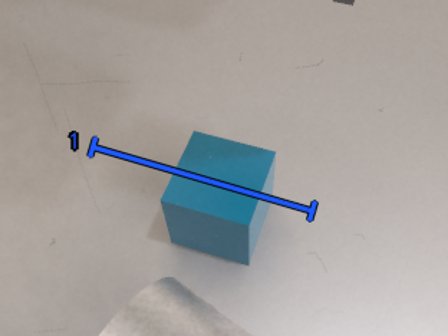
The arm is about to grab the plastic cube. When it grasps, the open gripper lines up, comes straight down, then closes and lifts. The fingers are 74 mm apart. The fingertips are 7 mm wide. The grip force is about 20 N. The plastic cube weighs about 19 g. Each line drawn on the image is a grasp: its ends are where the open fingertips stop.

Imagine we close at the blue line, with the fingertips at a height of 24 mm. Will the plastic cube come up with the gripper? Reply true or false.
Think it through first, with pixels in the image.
Open fingertips: [92, 147] and [312, 211]
Way in: clear.
The fingers overlap it by 4 mm from their tips.
Width at the pads: 27 mm
Once gripped, the pads press on it head-on.
Weight: about 19 g
Center of mass: [221, 199], 1 mm horizontally from the middle of where it's gripped
The pads can hold that.
Answer: true
